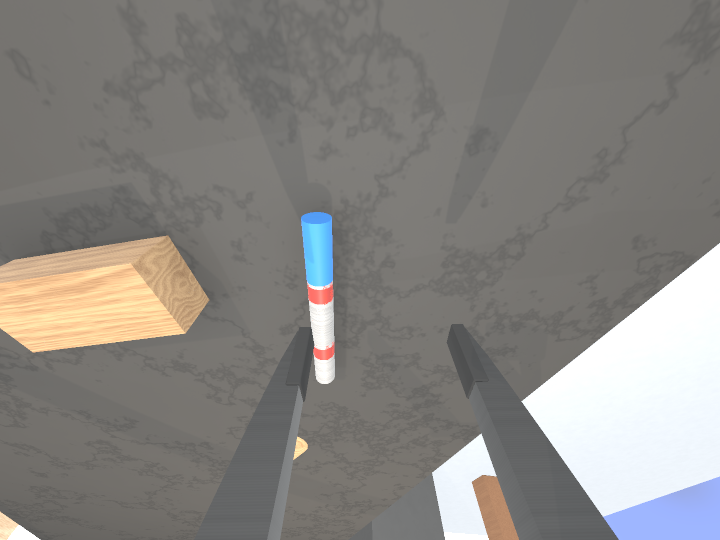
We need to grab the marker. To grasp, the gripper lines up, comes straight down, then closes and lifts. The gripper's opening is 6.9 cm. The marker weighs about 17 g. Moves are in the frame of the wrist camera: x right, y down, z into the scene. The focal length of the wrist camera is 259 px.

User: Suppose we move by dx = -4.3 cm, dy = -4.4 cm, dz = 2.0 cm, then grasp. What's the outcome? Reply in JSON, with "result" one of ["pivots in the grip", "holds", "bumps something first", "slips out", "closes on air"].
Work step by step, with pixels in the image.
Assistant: Open fingertips: [245, 252] and [363, 250]
Their height above the table: 0.6 cm
Way in: clear.
The fingers overlap it by 1.0 cm from their tips.
Width at the pads: 1.5 cm
Once gripped, the pads press on it head-on.
Weight: about 17 g
Center of mass: [322, 313], 4.8 cm horizontally from the middle of where it's gripped
The pads can hold that.
Answer: {"result": "holds"}
